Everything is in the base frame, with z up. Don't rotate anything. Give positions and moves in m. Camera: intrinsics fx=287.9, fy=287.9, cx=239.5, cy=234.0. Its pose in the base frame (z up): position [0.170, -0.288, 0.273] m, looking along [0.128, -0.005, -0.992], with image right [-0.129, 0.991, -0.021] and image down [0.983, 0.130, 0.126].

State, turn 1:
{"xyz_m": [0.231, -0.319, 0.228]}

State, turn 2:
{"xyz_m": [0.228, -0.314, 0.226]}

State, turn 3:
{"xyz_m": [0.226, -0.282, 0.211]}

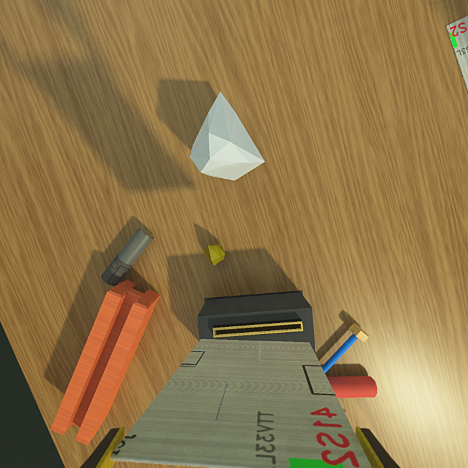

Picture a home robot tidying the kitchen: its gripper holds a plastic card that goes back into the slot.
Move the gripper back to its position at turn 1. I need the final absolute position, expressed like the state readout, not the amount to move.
[0.231, -0.319, 0.228]

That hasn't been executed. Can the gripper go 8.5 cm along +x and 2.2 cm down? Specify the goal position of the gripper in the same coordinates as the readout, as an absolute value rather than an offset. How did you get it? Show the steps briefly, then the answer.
Now at [0.226, -0.282, 0.211]
Move by [0.085, 0.000, -0.022]
x: 0.226 + 0.085 = 0.311
y: -0.282 + 0.000 = -0.282
z: 0.211 - 0.022 = 0.189
Answer: [0.311, -0.282, 0.189]

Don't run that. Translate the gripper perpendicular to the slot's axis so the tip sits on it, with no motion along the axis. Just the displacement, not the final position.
[0.011, 0.005, 0.001]
